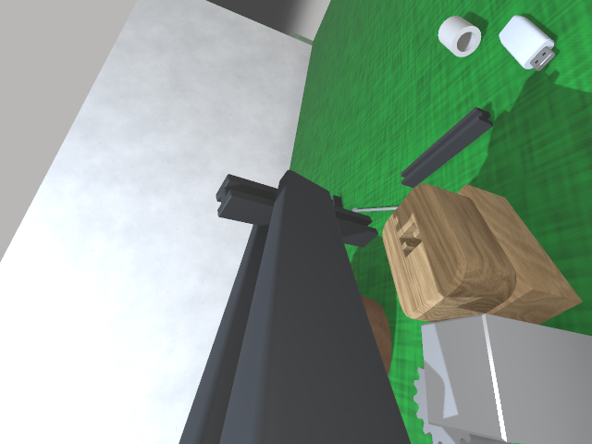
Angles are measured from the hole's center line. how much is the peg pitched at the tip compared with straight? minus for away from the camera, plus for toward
-20°
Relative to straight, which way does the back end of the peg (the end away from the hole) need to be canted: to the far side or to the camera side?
Far side
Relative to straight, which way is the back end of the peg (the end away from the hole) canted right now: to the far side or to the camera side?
Camera side
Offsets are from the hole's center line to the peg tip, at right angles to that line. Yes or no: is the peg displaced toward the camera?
No
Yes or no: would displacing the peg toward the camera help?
Yes
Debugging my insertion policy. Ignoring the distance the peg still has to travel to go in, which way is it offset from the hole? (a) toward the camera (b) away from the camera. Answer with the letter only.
b
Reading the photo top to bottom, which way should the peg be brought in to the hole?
Toward the top
